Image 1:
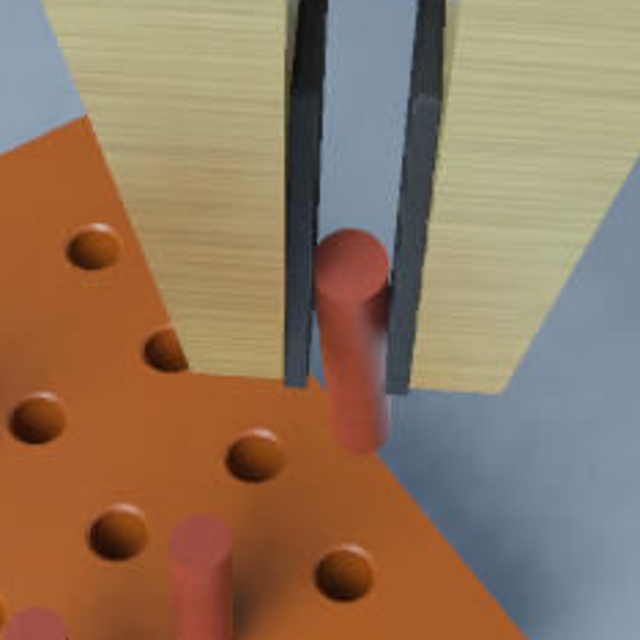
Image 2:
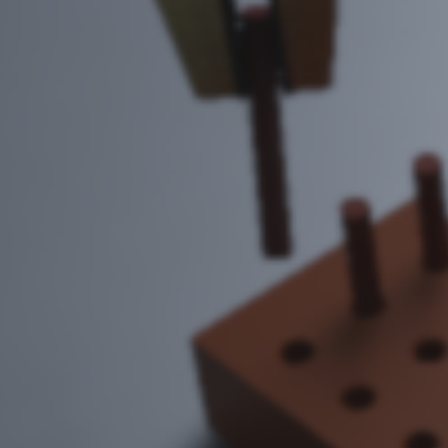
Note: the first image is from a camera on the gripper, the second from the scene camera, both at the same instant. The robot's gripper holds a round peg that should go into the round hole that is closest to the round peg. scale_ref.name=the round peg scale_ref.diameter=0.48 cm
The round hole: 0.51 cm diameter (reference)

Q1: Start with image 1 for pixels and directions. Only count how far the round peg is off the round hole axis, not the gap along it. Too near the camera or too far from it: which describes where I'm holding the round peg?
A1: Too far from it.
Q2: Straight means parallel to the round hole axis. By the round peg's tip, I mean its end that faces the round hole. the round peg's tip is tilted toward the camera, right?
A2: no
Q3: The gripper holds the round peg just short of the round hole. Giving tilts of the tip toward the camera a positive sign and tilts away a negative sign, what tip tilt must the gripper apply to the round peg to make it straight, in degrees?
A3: +18°
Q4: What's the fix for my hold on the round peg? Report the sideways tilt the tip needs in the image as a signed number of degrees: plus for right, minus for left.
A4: -2°
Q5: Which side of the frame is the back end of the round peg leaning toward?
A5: Left
